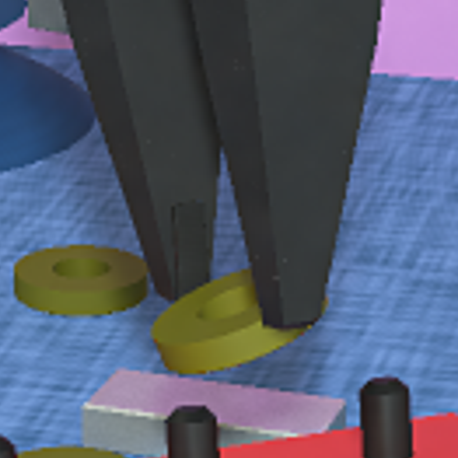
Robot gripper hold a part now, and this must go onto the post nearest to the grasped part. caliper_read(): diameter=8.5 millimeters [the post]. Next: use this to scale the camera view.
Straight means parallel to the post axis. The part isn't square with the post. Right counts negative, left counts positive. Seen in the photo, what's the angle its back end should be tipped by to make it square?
-17°
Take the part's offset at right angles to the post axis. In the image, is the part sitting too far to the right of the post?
Yes
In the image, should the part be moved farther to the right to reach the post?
No
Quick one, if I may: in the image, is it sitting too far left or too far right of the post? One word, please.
right
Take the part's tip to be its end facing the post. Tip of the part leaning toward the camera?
No
